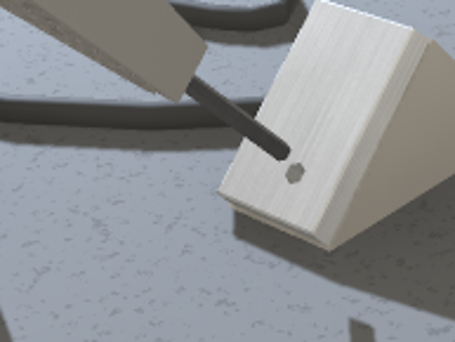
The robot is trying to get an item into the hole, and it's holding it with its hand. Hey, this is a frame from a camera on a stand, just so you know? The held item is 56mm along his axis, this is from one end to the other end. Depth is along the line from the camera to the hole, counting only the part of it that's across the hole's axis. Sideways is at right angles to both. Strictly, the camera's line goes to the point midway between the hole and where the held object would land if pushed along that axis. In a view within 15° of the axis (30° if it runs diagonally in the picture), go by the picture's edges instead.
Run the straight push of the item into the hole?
Not yet. Shift the item 1.9 mm toward the bottom of the picture. Then slide it straight in.
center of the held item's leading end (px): (283, 152)
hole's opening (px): (295, 173)
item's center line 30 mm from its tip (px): (201, 92)
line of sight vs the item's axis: 41°
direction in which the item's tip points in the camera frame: [0.50, 0.54, 0.68]
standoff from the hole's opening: 7.3 mm
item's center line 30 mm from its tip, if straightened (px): (205, 93)
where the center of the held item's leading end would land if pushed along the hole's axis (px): (301, 166)
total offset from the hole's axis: 1.9 mm
